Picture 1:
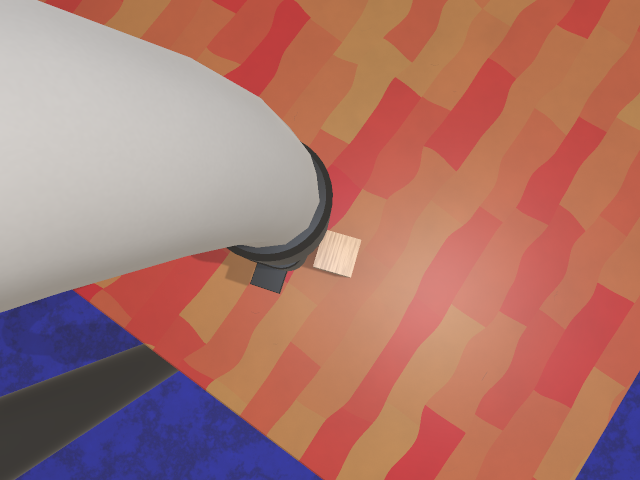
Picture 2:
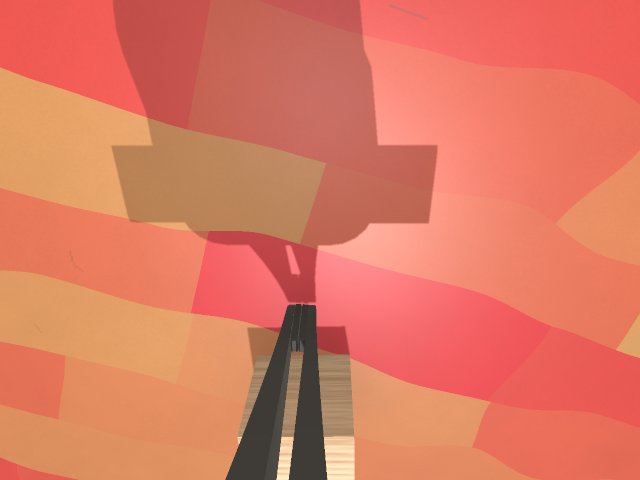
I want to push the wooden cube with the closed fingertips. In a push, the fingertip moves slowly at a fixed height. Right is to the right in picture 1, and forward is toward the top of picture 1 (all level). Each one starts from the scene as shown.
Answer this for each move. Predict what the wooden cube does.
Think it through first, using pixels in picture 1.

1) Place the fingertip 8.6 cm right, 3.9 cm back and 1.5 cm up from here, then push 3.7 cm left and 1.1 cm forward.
Center of mass: (336, 254)
Path: (386, 281) to (346, 270)
Looking along the push, its line passes 1.1 cm left of the center of mass.
Pushing on the left turns it clockwise.
Answer: It slides, and turns clockwise by about 10° (seen from above).

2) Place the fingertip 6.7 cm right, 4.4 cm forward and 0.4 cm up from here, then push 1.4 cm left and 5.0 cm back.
Center of mass: (336, 254)
Path: (363, 197) to (349, 247)
Looking along the push, its line passes 1.0 cm left of the center of mass.
Pushing on the left turns it clockwise.
Answer: It slides, and turns clockwise by about 15° (seen from above).

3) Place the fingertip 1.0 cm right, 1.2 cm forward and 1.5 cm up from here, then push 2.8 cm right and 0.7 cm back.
Center of mass: (336, 254)
Path: (305, 227) to (334, 235)
Looking along the push, its line passes 1.7 cm left of the center of mass.
Pushing on the left turns it clockwise.
Answer: It slides, and turns clockwise by about 20° (seen from above).

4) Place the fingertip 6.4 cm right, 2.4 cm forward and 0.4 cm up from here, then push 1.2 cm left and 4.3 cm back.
Center of mass: (336, 254)
Path: (360, 217) to (348, 261)
Looking along the push, its line passes 1.3 cm left of the center of mass.
Pushing on the left turns it clockwise.
Answer: It slides, and turns clockwise by about 40° (seen from above).
